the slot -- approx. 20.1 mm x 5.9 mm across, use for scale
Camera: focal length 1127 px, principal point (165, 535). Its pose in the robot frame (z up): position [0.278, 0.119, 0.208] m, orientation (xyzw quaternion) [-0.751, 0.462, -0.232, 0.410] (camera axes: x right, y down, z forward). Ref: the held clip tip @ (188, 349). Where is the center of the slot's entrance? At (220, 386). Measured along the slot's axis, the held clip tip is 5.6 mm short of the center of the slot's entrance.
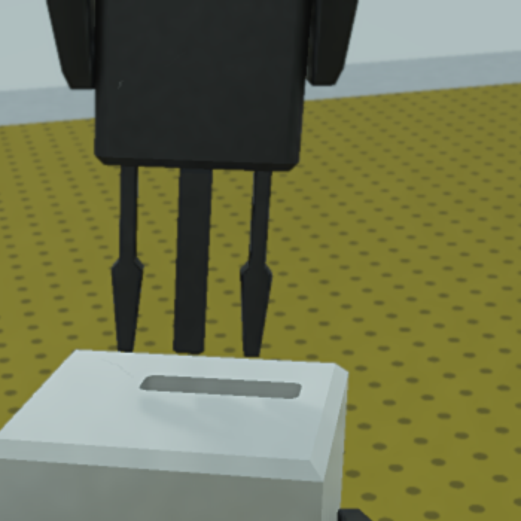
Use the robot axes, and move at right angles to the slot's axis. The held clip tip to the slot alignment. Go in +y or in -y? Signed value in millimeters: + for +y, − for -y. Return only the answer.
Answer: -2

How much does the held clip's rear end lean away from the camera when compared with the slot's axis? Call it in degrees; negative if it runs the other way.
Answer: 3

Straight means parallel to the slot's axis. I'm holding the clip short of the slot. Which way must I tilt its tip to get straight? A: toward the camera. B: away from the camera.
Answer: B
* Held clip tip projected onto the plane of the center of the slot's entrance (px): (188, 393)

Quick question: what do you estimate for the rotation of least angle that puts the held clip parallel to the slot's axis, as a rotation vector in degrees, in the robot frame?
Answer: [-1, -4, 0]

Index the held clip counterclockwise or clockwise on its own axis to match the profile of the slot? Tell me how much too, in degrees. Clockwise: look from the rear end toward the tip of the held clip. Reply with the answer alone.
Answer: Clockwise, 11 degrees

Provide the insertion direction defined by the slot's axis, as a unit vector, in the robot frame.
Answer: [-0.11, -0.04, -0.99]
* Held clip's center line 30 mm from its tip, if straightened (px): (186, 83)
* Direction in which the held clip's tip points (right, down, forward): [-0.03, 0.91, 0.41]

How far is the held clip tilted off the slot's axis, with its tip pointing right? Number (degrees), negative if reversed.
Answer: -3

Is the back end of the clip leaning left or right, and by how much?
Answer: Right, 3°
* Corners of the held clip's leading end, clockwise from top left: (119, 342), (257, 347), (259, 357), (117, 352)

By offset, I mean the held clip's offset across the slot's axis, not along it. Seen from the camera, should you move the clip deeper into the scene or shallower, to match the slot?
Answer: Deeper
